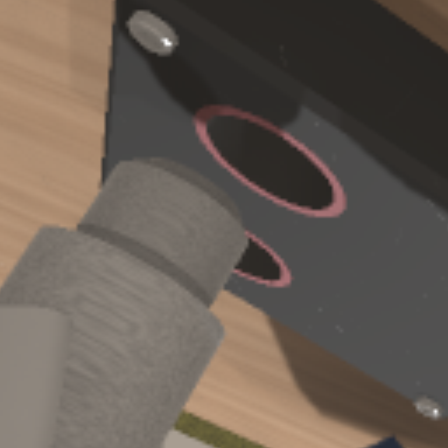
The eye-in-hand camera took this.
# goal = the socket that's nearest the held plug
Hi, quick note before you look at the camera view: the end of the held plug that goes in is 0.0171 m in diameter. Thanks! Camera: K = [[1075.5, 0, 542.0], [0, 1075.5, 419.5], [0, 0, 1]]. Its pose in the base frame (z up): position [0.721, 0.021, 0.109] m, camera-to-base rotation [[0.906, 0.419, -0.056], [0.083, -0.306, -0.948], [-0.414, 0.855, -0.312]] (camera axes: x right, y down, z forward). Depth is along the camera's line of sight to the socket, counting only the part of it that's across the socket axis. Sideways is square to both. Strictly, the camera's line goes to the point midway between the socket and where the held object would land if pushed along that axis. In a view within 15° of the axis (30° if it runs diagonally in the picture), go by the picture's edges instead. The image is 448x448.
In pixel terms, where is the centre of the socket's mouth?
(270, 164)
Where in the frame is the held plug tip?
(193, 190)
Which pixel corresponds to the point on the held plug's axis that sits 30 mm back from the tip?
(60, 404)
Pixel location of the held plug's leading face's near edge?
(202, 175)
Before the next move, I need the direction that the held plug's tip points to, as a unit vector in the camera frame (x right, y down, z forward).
[0.40, -0.87, 0.30]
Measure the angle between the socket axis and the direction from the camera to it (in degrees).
67°
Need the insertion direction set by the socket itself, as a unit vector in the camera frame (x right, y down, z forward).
[0.41, -0.85, 0.31]
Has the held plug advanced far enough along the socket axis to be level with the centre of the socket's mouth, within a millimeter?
no
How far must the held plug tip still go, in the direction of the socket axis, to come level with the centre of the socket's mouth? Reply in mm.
8 mm
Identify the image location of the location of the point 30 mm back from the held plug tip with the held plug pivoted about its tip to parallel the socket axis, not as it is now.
(55, 402)
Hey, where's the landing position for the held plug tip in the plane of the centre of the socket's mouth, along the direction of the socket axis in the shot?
(228, 137)
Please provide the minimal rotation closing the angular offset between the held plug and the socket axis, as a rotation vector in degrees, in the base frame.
[-1, -1, 0]
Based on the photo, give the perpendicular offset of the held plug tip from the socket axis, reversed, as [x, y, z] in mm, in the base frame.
[5.5, -2.0, 0.0]
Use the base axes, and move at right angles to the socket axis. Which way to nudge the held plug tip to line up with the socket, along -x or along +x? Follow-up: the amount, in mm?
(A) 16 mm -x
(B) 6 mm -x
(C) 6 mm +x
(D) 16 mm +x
C
